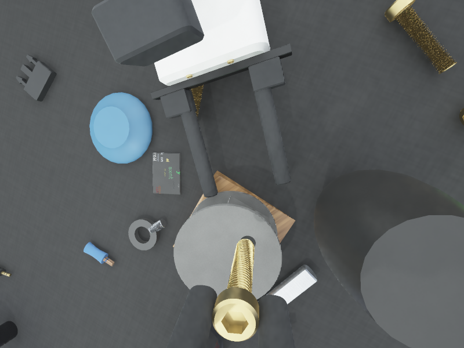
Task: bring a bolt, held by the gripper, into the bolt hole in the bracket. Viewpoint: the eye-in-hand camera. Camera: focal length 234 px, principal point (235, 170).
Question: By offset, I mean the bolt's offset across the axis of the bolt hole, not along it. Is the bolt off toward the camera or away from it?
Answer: toward

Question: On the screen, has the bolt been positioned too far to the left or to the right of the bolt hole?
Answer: It has been positioned too far to the left.

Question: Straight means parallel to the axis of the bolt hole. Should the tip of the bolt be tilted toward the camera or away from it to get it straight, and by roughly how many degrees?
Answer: Toward the camera, 2°

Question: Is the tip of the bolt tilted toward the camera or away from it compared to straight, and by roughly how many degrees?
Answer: Away from the camera, 2°
